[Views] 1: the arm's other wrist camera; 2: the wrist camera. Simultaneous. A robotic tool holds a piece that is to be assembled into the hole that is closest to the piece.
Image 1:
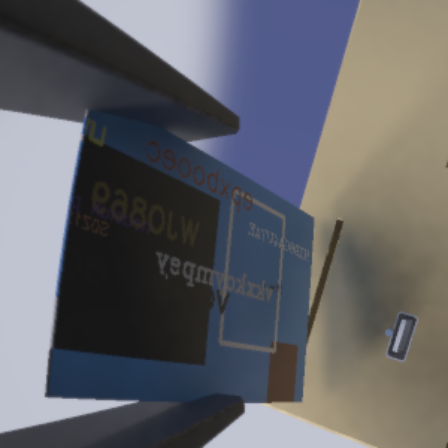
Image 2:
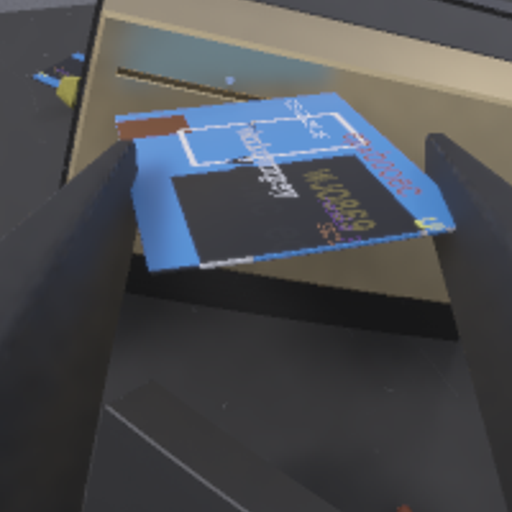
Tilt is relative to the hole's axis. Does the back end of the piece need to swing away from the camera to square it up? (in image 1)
No

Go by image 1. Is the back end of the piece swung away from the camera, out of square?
Yes

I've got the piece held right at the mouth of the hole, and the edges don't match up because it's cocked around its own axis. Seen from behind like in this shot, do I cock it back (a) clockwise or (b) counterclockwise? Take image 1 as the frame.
a

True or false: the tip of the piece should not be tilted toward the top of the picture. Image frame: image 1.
False
